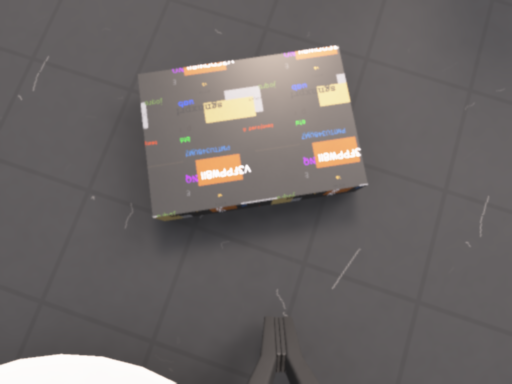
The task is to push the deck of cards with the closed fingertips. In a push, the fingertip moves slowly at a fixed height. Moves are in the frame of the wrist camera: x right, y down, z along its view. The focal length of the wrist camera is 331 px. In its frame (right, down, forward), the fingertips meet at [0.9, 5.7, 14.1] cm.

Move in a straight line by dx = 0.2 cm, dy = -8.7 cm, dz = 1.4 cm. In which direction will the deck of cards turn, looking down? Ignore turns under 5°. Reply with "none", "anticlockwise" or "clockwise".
anticlockwise

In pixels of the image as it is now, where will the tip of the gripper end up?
[279, 127]

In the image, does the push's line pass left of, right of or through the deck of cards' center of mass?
Right of it
